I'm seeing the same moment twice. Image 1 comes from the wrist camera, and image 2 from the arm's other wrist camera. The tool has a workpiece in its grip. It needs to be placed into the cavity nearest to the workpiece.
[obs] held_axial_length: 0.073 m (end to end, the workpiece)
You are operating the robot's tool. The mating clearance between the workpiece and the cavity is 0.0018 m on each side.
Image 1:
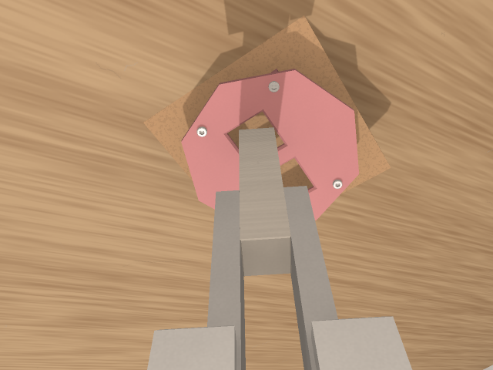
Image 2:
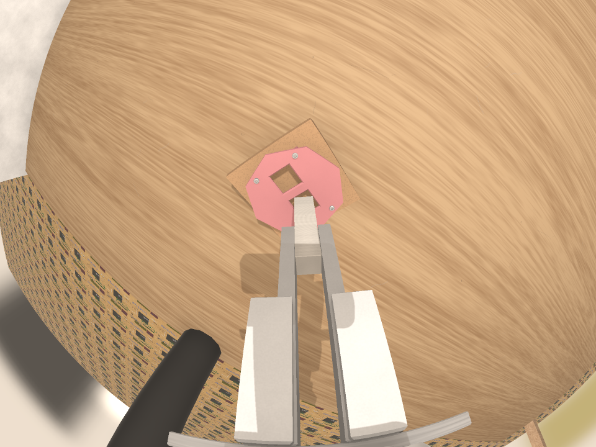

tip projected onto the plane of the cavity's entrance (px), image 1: (257, 141)
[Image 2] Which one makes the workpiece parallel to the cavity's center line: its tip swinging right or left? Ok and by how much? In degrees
1° left
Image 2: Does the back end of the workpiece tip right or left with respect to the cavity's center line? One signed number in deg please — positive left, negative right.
1
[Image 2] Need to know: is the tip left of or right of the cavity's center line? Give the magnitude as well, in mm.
0.4 mm left
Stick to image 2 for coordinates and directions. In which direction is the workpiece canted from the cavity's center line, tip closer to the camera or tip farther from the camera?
farther
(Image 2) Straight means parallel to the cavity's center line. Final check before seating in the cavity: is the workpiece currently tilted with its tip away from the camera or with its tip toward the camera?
It is tilted with its tip 2° away from the camera.
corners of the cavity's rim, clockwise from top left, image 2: (288, 201), (307, 190), (319, 206), (301, 216)
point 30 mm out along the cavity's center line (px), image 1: (257, 173)
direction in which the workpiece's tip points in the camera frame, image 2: [-0.02, -0.55, 0.83]
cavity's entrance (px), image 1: (256, 139)
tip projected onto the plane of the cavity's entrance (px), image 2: (303, 203)
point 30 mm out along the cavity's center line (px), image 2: (306, 224)
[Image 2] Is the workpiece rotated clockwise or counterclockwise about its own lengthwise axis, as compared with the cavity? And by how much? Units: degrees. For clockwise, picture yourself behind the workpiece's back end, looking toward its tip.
30° clockwise
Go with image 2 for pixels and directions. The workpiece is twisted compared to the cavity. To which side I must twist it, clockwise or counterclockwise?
Counterclockwise
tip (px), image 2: (303, 204)
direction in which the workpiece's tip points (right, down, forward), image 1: [-0.02, -0.55, 0.83]
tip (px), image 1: (257, 143)
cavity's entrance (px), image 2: (304, 204)
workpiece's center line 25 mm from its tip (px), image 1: (259, 173)
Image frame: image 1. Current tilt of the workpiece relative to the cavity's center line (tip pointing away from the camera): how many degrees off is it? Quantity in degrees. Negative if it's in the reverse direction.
-2
